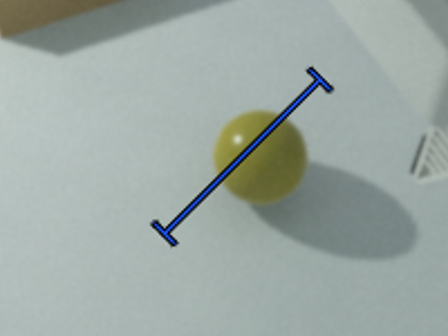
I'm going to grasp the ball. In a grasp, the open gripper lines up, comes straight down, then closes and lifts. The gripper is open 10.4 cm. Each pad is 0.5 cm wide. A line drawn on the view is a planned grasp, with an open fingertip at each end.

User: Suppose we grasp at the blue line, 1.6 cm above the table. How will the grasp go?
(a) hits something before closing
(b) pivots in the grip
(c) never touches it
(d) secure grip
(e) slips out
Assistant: d
